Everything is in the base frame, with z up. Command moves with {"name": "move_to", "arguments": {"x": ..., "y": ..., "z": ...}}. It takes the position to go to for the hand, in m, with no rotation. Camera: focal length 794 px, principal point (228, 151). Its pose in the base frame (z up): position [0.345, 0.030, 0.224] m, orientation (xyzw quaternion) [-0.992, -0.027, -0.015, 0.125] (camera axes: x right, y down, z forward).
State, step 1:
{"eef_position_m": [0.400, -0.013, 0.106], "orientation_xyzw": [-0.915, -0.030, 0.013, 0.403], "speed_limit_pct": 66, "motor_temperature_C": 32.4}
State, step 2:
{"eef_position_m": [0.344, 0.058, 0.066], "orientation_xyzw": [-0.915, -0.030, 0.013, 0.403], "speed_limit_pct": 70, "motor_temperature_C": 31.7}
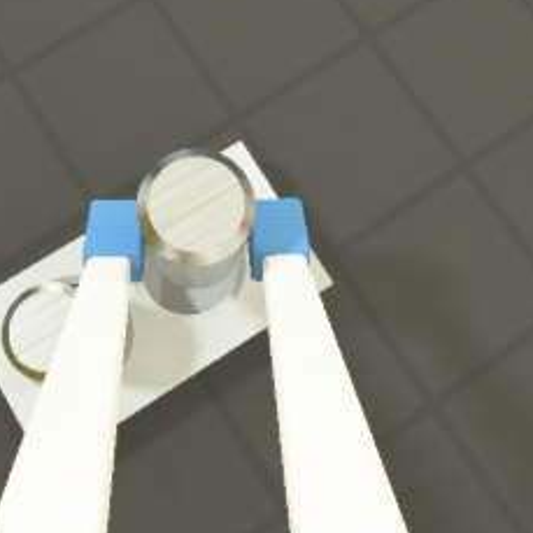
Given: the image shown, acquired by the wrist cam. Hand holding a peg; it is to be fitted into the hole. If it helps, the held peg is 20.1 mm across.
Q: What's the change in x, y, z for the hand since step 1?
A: [-0.056, 0.071, -0.040]
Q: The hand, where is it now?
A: [0.344, 0.058, 0.066]
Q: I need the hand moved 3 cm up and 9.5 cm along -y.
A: {"name": "move_to", "arguments": {"x": 0.344, "y": -0.037, "z": 0.096}}
